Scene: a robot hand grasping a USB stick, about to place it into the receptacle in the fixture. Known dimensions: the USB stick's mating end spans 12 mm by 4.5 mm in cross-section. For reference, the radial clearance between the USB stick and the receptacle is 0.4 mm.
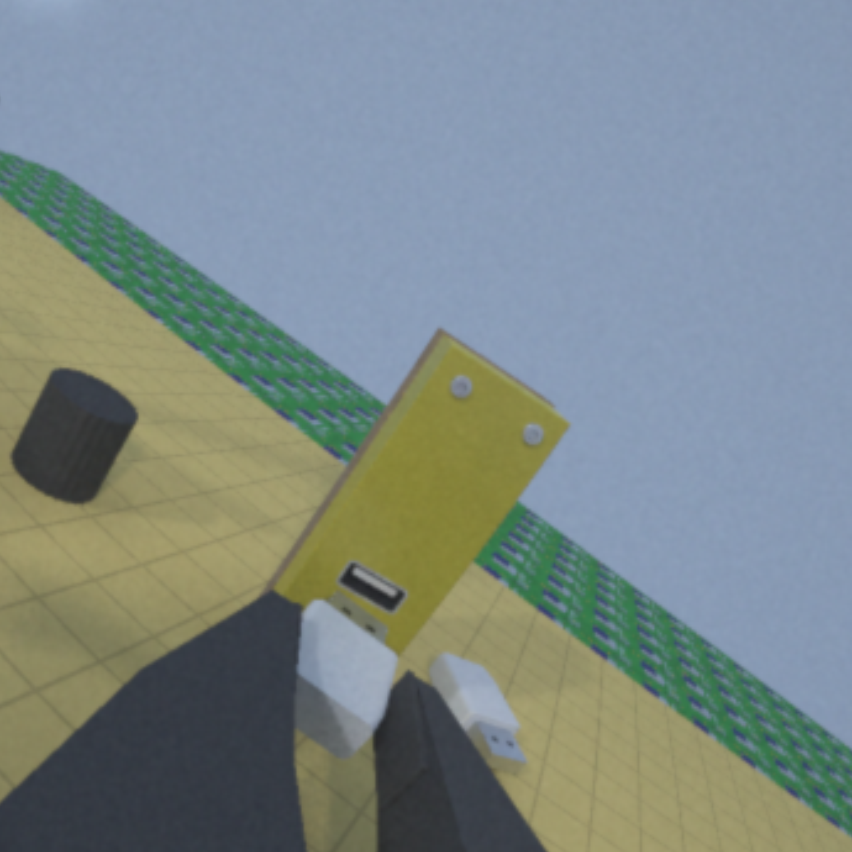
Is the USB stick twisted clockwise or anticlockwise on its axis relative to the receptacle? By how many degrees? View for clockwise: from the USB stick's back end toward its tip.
Clockwise, 3°
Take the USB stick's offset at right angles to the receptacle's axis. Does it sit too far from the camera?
Yes.
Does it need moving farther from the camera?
No.
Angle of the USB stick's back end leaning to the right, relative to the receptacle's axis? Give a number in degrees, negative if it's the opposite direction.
-8
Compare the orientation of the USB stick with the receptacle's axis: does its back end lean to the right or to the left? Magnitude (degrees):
Left, 8°
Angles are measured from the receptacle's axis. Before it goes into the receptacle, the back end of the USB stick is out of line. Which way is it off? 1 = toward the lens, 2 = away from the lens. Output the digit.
1
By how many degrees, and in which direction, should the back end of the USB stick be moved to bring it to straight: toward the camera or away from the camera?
5°, away from the camera
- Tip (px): (356,616)
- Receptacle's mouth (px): (372,587)
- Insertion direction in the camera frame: [0.04, -0.21, 0.98]
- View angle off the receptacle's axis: 26°
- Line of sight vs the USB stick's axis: 24°
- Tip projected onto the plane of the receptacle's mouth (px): (357,593)
